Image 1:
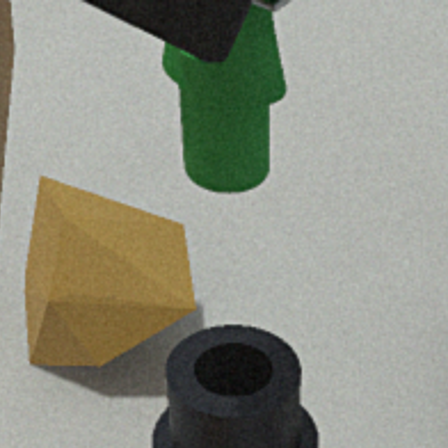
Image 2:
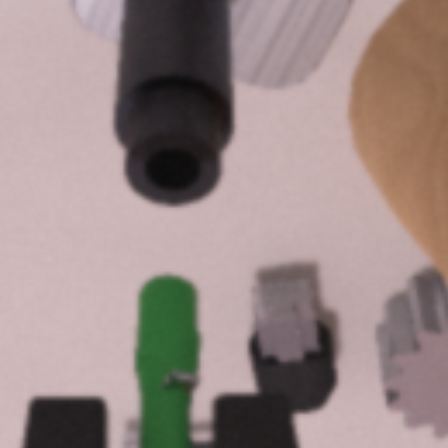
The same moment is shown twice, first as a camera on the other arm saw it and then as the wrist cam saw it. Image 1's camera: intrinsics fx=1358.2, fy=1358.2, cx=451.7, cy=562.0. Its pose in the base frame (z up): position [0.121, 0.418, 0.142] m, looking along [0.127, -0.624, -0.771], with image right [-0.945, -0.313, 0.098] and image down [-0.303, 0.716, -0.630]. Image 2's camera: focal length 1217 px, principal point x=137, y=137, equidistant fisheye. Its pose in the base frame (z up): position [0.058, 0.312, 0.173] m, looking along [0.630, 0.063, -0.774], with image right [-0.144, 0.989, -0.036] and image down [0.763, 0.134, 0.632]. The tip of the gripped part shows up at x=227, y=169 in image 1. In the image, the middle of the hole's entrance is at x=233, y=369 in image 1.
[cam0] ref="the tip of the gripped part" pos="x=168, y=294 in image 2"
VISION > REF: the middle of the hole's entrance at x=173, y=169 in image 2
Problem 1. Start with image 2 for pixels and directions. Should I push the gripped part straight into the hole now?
Yes. It's lined up and straight, so slide it straight in.
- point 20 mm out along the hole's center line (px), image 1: x=227, y=200
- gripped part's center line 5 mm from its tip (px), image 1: x=225, y=117
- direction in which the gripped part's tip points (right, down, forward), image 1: [-0.10, 0.63, 0.77]
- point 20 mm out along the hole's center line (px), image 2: x=170, y=276
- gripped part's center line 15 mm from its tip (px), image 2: x=166, y=391
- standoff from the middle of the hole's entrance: 23.1 mm
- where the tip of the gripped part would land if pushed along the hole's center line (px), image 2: x=171, y=169
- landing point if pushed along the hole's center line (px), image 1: x=234, y=368
